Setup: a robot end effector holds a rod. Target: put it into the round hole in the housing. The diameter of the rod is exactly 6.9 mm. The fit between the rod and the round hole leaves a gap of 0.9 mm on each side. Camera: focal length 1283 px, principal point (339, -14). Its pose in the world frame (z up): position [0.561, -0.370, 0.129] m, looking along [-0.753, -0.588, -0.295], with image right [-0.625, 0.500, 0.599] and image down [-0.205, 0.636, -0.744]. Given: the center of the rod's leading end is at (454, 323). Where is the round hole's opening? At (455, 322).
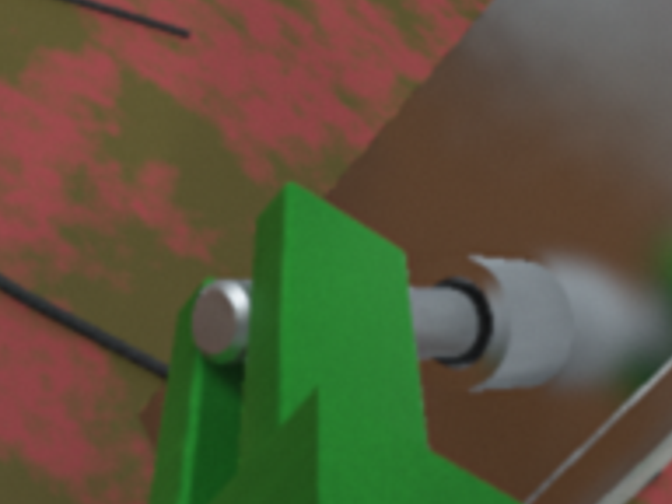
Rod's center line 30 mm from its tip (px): (263, 321)
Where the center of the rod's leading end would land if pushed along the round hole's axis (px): (455, 323)
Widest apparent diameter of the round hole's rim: 84 px
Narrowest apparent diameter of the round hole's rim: 68 px
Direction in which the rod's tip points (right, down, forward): [0.63, 0.20, 0.75]

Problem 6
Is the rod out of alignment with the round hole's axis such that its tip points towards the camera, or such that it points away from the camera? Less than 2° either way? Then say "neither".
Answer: neither
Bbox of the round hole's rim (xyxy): [422, 280, 490, 364]

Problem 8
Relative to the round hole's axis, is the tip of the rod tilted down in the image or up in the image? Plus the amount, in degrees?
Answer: 0°

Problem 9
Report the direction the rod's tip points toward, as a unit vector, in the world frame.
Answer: [-1.00, 0.00, 0.01]

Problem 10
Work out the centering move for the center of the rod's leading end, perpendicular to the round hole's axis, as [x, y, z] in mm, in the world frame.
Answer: [0.0, -0.1, 0.1]
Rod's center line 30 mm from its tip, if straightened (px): (264, 320)
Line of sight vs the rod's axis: 34°

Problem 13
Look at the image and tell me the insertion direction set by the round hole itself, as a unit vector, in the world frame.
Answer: [-1.00, 0.00, 0.00]
